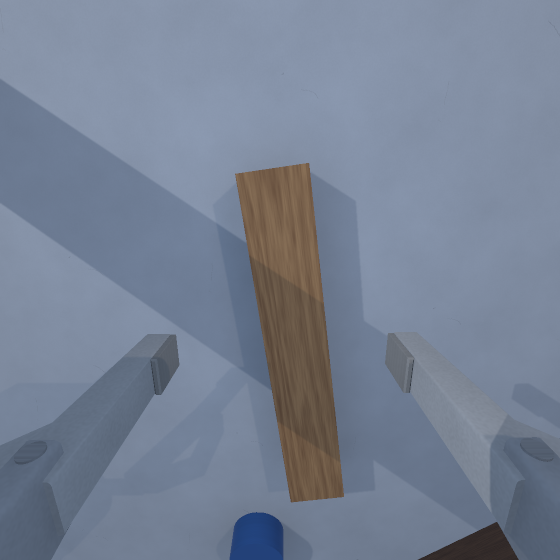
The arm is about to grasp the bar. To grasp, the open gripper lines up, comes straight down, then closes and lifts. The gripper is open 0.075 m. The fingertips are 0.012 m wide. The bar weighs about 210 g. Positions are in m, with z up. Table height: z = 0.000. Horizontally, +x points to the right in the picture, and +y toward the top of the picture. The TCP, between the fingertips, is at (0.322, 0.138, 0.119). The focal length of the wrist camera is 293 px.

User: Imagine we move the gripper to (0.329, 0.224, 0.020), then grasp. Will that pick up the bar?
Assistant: No.

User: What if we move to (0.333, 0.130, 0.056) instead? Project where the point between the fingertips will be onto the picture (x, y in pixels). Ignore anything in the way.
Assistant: (299, 306)

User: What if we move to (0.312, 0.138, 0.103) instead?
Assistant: (257, 329)

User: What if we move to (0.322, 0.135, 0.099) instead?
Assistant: (281, 332)

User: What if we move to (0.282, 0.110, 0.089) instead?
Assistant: (198, 370)
